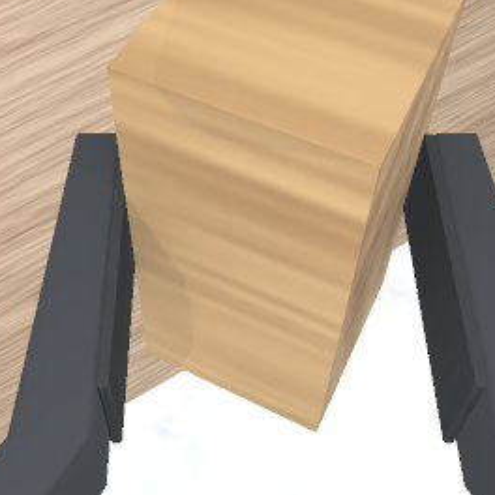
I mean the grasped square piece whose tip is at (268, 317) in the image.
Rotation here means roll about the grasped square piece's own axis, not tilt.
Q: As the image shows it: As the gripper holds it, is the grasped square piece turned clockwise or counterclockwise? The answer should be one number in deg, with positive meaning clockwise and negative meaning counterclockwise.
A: 26.8

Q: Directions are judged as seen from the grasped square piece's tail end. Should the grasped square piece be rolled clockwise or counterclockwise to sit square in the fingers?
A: counterclockwise
